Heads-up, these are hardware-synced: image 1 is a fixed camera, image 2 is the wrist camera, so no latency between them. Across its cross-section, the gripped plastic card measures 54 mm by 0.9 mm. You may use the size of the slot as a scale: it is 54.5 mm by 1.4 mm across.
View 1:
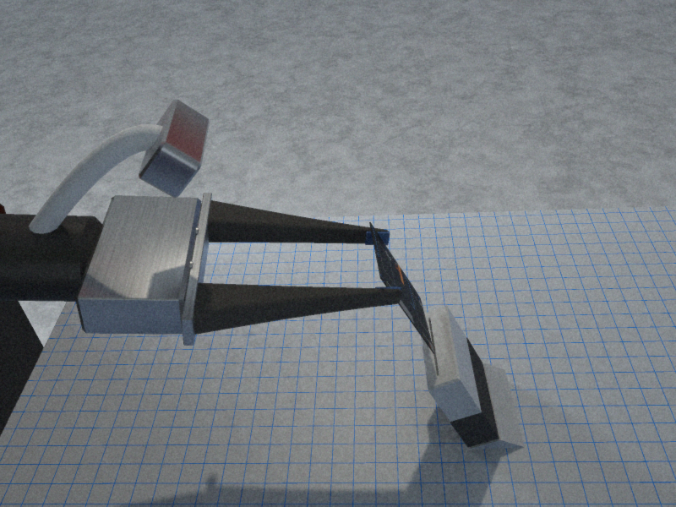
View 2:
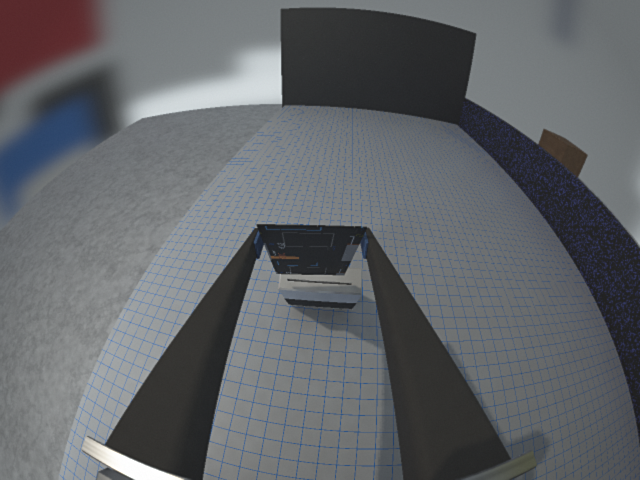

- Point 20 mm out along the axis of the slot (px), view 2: (319, 275)
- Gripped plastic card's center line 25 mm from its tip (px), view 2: (310, 264)
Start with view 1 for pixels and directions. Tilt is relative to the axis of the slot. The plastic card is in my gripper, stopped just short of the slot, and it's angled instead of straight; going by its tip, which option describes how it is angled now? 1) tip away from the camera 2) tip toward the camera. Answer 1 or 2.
1
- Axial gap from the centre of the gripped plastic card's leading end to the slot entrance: 14.8 mm
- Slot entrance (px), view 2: (319, 282)
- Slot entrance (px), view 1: (433, 345)
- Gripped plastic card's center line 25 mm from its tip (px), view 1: (412, 304)
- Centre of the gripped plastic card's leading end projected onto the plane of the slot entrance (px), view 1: (434, 336)
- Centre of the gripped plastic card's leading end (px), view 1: (426, 324)
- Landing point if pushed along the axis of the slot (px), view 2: (311, 279)
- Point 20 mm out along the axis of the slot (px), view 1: (422, 328)
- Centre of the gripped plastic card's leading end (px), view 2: (310, 274)
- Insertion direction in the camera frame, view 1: [0.47, 0.67, 0.58]
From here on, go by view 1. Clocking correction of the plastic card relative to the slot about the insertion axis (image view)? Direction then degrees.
CW 4 deg
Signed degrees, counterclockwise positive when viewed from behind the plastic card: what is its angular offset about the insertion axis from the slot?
+4
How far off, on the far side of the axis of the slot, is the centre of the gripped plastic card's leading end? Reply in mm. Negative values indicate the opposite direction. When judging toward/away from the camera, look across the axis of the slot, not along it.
6.2
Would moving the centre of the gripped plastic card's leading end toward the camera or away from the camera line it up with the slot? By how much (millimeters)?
6.2 mm toward
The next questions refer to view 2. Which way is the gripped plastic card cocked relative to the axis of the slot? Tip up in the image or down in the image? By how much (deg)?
0°
